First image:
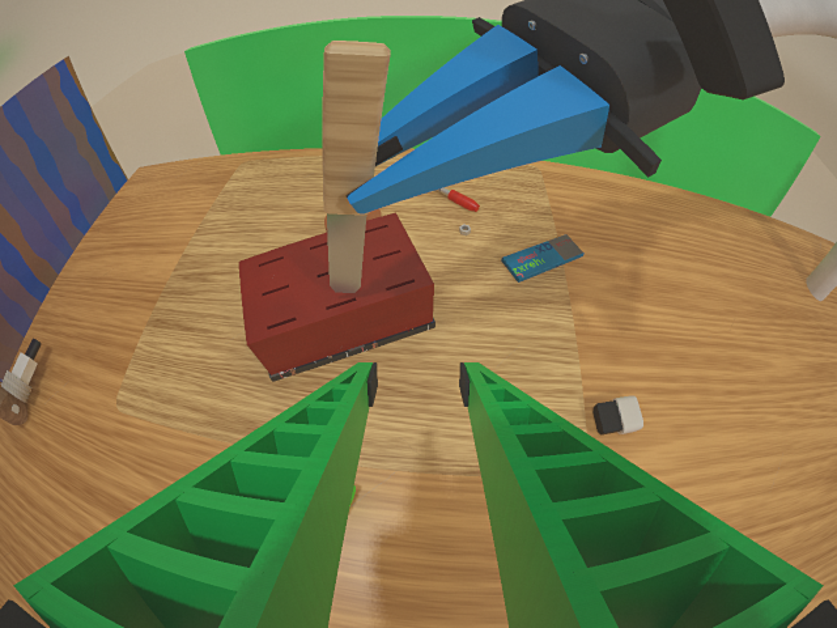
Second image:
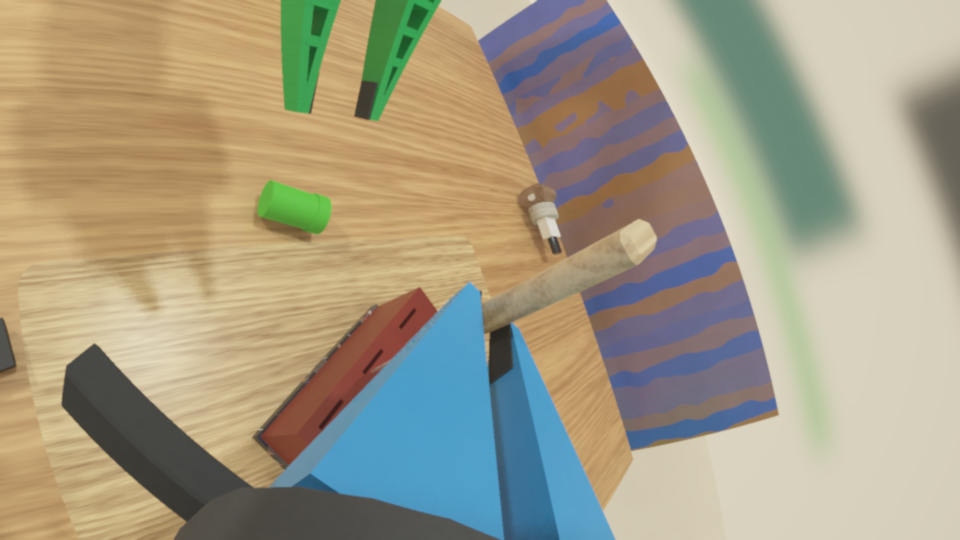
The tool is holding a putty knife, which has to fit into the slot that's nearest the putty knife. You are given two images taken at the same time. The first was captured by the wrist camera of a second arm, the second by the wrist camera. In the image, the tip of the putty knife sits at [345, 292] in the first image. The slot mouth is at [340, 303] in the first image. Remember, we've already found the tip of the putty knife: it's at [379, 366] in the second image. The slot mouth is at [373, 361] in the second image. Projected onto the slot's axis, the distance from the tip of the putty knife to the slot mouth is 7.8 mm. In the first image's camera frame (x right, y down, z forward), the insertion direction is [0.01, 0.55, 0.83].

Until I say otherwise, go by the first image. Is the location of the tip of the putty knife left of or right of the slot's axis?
Right
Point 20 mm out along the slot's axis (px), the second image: [396, 353]

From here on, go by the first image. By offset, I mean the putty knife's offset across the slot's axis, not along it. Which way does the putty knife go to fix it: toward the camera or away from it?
Toward the camera, 1.7 mm.

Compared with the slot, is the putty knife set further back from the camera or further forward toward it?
Further back
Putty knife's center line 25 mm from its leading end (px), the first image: [345, 269]
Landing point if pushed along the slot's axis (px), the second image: [370, 369]
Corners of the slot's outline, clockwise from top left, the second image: [381, 348], [383, 351], [365, 375], [362, 371]
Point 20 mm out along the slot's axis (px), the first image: [335, 284]

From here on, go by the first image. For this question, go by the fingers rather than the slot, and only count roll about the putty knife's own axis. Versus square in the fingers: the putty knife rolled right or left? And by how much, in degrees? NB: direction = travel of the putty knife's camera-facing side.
24 degrees left
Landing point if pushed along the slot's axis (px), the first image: [347, 299]

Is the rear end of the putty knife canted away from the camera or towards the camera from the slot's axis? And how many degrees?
8 degrees towards

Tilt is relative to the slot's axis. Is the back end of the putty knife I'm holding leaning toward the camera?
Yes.
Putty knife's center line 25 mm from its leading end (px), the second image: [402, 356]

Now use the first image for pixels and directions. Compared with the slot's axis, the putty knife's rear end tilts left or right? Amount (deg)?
8 degrees right

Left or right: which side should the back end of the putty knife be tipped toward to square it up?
Left

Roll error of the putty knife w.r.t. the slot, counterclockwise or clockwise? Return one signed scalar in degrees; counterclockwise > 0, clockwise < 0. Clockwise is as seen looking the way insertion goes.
-17

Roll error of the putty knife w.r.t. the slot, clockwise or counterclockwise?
Clockwise

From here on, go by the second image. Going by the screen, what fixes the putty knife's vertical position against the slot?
Bring it higher

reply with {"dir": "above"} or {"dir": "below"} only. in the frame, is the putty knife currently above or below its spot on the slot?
{"dir": "below"}
